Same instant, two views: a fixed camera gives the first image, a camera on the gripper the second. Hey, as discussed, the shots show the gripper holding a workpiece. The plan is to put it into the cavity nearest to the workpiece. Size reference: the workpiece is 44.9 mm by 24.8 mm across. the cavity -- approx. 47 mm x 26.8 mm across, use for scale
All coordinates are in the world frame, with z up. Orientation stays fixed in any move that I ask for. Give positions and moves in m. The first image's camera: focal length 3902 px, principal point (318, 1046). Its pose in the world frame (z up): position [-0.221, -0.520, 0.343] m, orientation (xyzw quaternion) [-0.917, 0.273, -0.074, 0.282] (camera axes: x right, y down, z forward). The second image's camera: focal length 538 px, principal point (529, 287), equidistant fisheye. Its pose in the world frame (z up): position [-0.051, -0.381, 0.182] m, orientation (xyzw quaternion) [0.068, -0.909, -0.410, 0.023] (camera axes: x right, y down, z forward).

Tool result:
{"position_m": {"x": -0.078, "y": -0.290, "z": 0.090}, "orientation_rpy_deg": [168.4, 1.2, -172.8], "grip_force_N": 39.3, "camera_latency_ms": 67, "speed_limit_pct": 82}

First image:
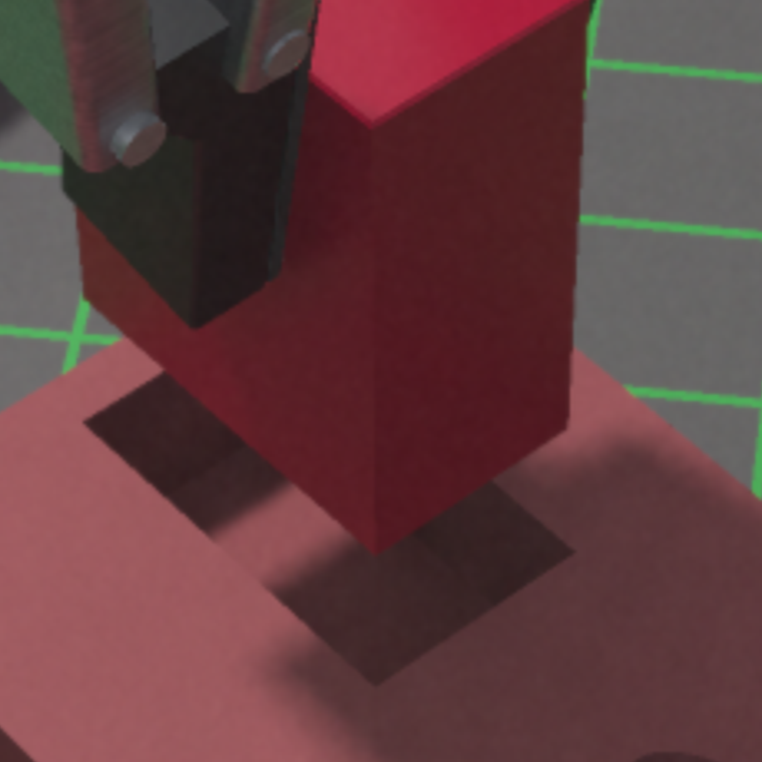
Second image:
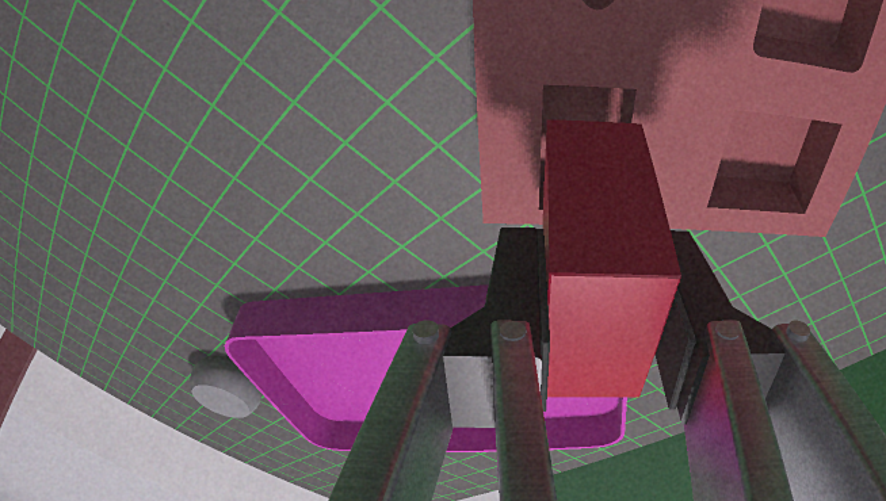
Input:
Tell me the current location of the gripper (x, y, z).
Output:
{"x": -0.078, "y": -0.290, "z": 0.090}

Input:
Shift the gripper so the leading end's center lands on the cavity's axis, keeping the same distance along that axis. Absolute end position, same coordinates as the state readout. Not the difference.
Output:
{"x": -0.078, "y": -0.290, "z": 0.090}
